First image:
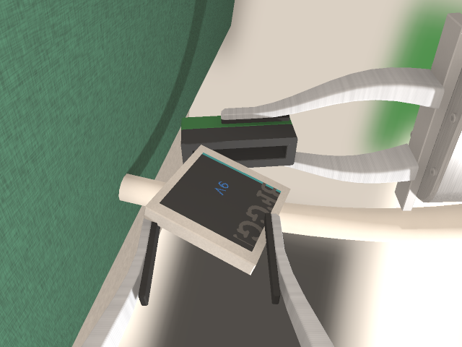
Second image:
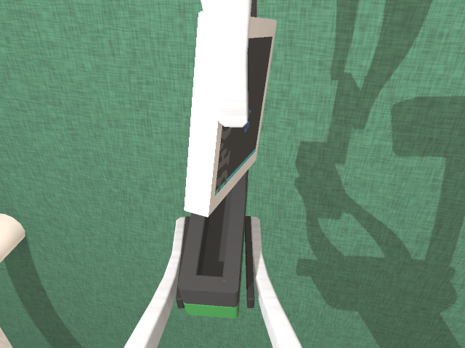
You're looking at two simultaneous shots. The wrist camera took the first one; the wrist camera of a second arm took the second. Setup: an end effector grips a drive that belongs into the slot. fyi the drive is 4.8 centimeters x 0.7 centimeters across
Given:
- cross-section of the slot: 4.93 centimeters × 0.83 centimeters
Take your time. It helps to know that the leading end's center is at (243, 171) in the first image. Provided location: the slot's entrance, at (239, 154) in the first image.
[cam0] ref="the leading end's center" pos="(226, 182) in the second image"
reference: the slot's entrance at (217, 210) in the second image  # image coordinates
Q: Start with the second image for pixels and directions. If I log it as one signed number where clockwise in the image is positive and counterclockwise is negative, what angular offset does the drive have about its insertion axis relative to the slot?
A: 15°

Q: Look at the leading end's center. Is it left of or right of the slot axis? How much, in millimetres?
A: 3.4 mm right

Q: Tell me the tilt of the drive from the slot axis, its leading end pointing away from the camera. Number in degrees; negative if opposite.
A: -27

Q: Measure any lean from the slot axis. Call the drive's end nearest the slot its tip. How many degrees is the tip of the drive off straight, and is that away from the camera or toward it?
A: 27°, toward the camera

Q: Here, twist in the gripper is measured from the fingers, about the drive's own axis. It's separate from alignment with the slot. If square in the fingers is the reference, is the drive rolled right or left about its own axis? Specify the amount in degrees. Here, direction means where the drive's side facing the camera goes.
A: 16° left

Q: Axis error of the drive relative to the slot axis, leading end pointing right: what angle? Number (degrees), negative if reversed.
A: -9

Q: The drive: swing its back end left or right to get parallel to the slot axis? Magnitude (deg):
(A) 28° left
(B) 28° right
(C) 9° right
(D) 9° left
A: D
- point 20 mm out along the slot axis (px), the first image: (244, 180)
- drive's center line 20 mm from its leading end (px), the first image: (227, 195)
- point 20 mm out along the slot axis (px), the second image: (214, 175)
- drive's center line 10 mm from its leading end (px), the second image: (229, 153)
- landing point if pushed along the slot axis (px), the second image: (227, 210)
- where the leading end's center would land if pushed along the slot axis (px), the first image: (239, 149)

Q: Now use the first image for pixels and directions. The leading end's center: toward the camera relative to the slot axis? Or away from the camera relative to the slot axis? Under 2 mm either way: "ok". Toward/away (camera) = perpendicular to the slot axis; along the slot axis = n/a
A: toward

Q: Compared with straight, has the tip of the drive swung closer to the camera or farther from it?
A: farther

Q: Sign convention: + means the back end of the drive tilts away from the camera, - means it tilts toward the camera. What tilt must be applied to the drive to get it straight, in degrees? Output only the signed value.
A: +10
